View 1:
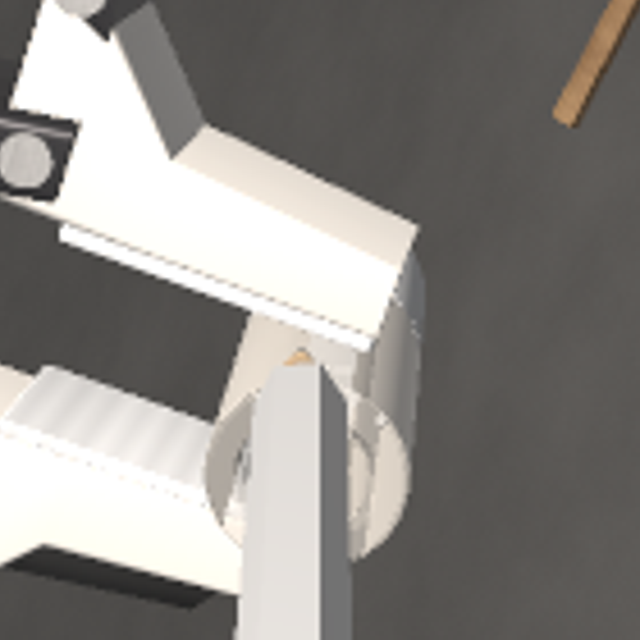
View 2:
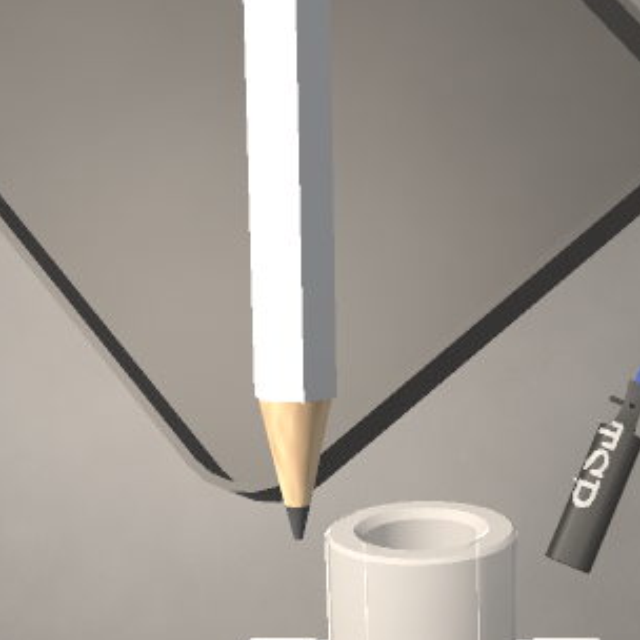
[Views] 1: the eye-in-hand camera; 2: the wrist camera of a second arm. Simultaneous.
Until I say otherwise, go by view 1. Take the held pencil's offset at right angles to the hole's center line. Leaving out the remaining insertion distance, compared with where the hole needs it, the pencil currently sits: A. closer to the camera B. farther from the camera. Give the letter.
A
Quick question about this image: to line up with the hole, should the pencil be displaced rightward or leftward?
It should be displaced rightward.
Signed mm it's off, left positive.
3 mm
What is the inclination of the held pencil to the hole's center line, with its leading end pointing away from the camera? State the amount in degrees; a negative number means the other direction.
-1
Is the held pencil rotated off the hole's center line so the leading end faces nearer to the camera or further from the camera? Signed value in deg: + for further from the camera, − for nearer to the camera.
-1
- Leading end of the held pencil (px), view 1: (301, 353)
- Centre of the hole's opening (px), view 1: (306, 478)
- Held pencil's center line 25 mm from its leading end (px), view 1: (298, 460)
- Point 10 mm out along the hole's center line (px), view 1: (298, 520)
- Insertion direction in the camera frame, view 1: [-0.04, -0.31, 0.95]
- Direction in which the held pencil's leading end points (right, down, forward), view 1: [-0.10, -0.34, 0.94]
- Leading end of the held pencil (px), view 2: (298, 539)
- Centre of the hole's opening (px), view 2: (421, 527)
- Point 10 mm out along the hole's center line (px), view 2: (419, 417)
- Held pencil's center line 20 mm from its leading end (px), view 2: (293, 302)
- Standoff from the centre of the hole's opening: 0 mm
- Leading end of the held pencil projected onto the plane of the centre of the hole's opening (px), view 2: (298, 541)
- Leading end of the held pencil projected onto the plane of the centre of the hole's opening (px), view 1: (301, 352)
